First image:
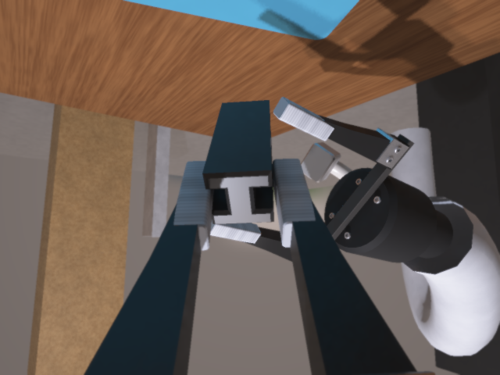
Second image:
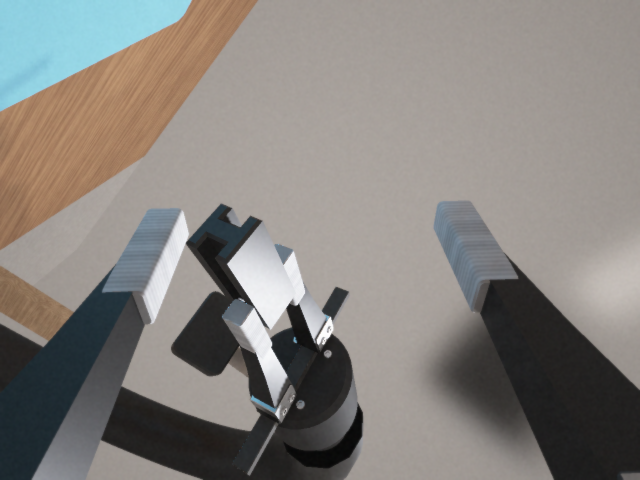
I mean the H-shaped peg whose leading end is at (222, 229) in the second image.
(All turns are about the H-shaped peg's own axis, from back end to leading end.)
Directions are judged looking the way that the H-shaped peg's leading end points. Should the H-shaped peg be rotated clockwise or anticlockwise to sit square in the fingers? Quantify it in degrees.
Clockwise, 4°
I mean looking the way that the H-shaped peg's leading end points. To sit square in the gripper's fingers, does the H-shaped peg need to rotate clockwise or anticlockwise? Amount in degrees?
Clockwise, 4°
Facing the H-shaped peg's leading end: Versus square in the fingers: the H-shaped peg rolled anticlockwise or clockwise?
Clockwise
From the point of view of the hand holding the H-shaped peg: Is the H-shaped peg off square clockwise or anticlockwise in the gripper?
Anticlockwise
